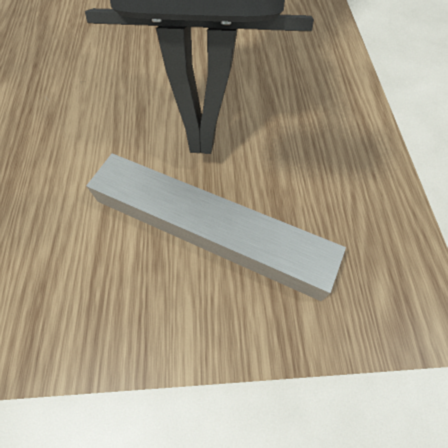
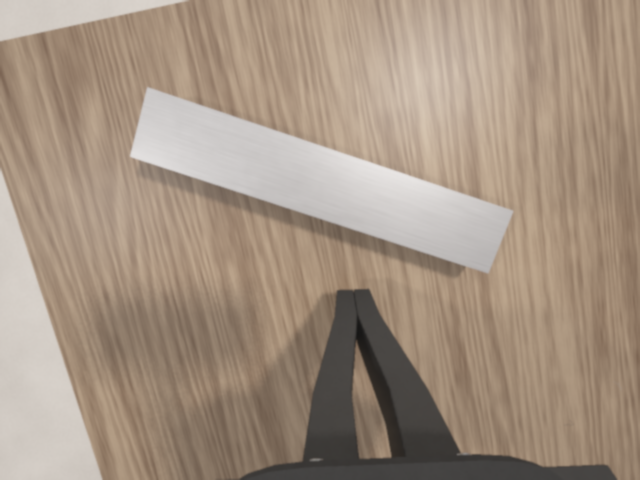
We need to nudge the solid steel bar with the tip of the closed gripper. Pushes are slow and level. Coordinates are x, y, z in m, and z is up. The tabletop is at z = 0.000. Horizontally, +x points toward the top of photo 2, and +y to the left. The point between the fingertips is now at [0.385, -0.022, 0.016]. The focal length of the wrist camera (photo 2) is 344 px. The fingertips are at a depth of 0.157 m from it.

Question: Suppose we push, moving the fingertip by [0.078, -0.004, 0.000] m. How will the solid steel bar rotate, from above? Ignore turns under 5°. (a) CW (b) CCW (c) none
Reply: b
